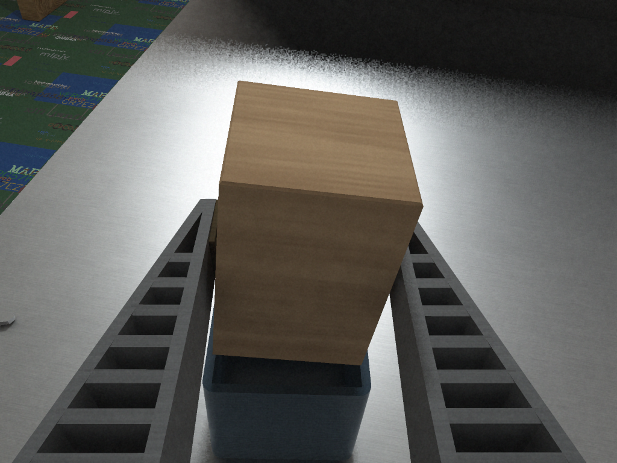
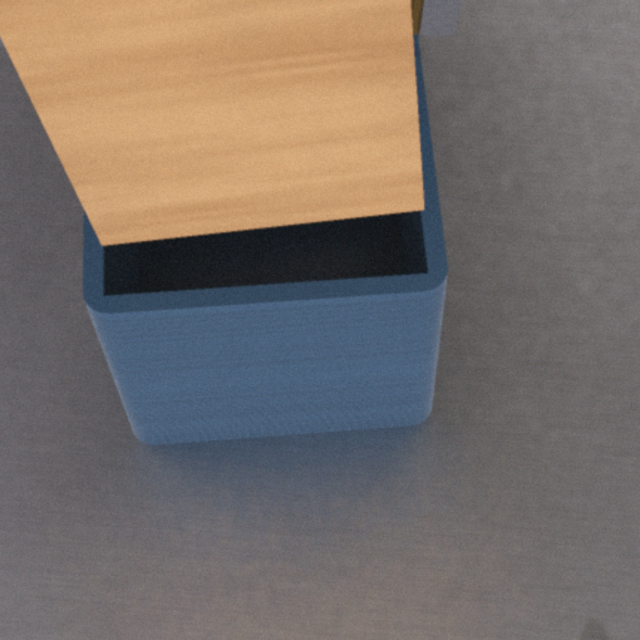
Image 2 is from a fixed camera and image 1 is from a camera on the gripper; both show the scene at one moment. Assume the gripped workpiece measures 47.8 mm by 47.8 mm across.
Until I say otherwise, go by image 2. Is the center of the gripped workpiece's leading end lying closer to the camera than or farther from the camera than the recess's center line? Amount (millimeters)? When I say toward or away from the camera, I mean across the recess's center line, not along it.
0.3 mm farther

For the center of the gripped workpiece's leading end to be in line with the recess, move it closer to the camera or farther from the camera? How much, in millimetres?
0.3 mm closer

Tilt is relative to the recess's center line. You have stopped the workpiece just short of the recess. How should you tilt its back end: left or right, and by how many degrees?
Right, 5°

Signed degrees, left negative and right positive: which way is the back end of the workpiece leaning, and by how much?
-5°

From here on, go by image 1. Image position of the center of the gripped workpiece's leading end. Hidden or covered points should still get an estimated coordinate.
[289, 302]

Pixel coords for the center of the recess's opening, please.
[288, 323]

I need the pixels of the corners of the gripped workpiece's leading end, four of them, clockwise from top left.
[229, 248], [349, 260], [358, 364], [214, 353]

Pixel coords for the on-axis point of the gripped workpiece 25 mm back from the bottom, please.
[298, 253]

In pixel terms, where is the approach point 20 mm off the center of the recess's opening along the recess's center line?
[291, 288]

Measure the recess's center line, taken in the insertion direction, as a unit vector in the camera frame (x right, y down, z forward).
[-0.06, 0.72, 0.69]

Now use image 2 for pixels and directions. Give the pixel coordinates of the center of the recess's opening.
[259, 151]

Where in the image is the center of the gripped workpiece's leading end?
[255, 99]

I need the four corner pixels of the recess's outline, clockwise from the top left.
[105, 40], [397, 22], [428, 273], [103, 296]

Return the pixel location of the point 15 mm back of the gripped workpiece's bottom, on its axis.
[240, 36]

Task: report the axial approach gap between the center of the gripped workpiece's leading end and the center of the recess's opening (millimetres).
13.2

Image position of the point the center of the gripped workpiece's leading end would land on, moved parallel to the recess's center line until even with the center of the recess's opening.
[261, 149]

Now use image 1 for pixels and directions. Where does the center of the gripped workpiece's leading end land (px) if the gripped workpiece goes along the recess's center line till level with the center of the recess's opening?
[287, 324]

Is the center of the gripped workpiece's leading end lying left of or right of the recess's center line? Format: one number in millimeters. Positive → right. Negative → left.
-0.4
